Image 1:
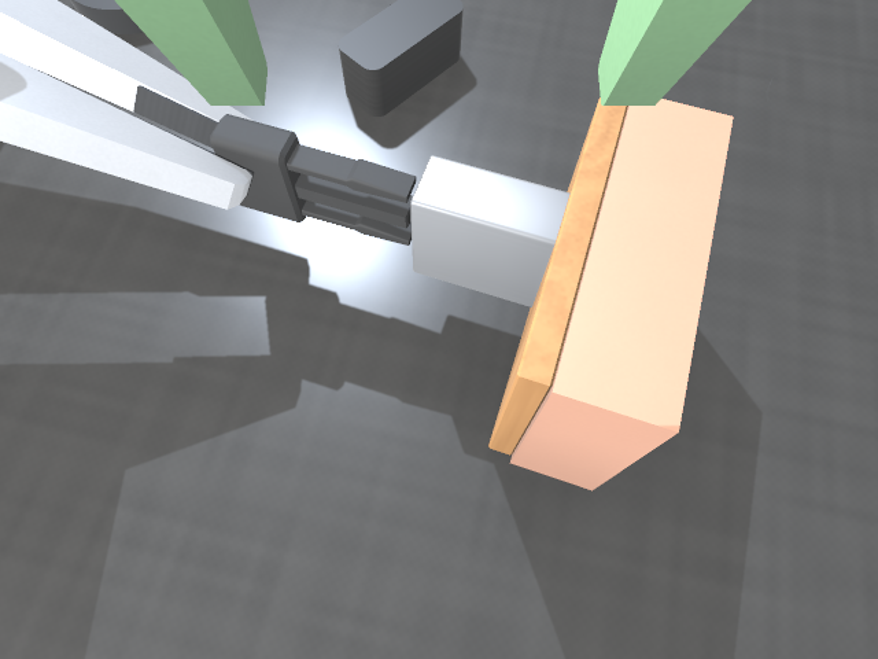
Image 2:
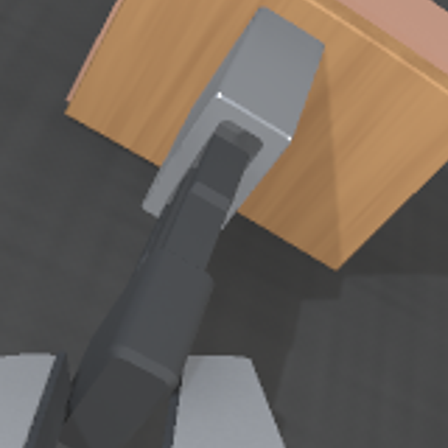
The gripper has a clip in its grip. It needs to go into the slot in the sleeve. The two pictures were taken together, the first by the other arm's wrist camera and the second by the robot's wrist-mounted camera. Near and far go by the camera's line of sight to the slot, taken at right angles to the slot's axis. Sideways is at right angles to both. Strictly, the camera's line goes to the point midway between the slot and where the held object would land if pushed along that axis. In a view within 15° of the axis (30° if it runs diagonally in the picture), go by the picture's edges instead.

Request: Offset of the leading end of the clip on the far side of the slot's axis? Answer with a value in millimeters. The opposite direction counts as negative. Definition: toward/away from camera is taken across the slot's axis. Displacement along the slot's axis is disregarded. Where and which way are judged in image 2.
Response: 0.0

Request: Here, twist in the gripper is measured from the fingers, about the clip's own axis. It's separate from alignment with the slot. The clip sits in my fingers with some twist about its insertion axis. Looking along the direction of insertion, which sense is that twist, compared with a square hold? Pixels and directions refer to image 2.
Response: Clockwise

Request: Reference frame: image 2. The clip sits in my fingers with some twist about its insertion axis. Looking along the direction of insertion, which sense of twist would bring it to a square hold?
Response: Counterclockwise

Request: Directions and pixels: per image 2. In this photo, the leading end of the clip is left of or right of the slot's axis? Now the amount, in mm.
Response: 0.6 mm left

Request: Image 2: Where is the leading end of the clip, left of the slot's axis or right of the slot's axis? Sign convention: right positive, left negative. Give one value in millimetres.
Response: -0.6

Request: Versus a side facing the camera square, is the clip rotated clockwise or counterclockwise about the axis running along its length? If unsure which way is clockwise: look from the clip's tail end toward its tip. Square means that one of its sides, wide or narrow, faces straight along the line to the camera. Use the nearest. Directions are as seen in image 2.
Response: clockwise

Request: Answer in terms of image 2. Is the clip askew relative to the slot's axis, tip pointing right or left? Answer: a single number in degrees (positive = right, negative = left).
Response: 0
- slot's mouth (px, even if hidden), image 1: [421, 217]
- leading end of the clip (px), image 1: [412, 213]
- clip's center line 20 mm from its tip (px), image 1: [334, 190]
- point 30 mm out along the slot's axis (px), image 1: [305, 183]
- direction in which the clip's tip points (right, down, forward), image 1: [0.95, 0.29, -0.12]
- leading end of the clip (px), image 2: [204, 183]
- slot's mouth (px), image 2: [211, 175]
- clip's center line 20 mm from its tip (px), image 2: [168, 266]
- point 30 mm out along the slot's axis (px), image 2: [156, 303]
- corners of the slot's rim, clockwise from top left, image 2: [223, 116], [266, 142], [200, 228], [161, 206]
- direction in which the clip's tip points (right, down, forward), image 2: [0.22, -0.77, 0.60]
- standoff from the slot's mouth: 2.5 mm
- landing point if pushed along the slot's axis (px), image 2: [208, 174]
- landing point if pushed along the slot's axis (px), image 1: [422, 215]
